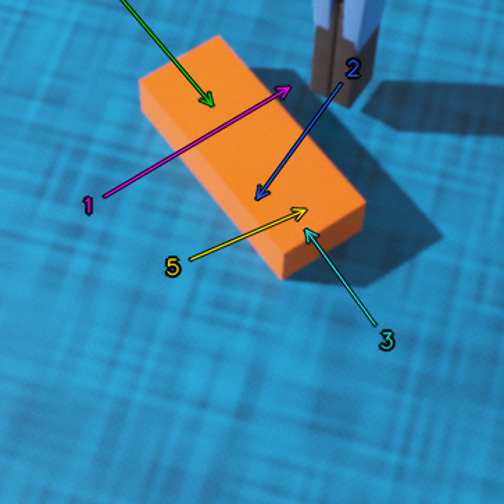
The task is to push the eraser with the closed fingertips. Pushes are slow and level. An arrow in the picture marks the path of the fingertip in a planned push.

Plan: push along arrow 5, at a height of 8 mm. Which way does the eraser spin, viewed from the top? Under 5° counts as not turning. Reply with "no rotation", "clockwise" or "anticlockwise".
anticlockwise
